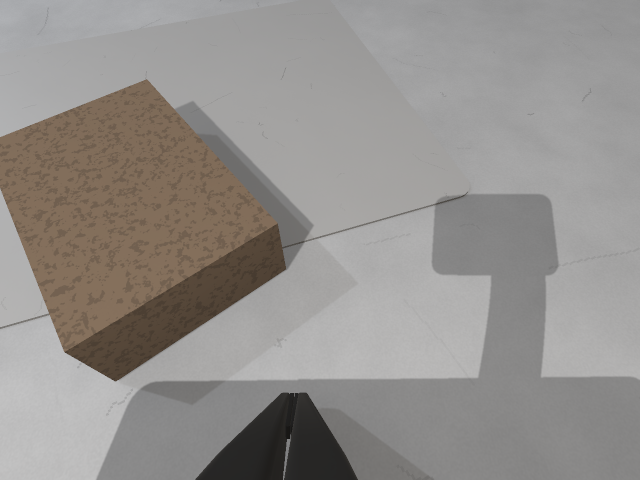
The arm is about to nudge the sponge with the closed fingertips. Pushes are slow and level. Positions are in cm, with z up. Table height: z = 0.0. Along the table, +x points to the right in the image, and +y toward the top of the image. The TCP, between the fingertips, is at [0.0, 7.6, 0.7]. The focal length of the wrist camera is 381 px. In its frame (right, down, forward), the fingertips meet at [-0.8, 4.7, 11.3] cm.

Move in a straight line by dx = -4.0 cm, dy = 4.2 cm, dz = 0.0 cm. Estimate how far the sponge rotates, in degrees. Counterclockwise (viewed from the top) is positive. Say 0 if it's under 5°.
0
